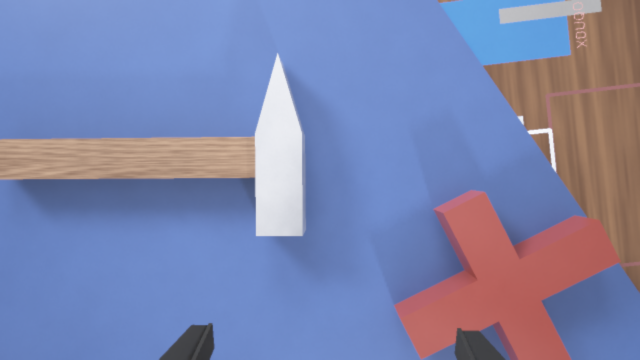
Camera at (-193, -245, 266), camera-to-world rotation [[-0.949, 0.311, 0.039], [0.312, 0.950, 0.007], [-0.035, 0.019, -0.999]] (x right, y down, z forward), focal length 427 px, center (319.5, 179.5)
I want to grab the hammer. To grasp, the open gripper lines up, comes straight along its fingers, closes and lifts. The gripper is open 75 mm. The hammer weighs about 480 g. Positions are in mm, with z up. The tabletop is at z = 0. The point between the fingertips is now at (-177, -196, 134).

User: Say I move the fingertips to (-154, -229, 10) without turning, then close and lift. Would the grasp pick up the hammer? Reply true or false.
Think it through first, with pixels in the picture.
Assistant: Open fingertips: (219, 216) and (342, 218)
Their height above the table: 10 mm
Way in: clear.
The fingers overlap it by 19 mm from their tips.
Width at the pads: 25 mm
Once gripped, the pads press on it head-on.
Weight: about 480 g
Center of mass: (266, 162)
The pads can hold that.
Answer: true
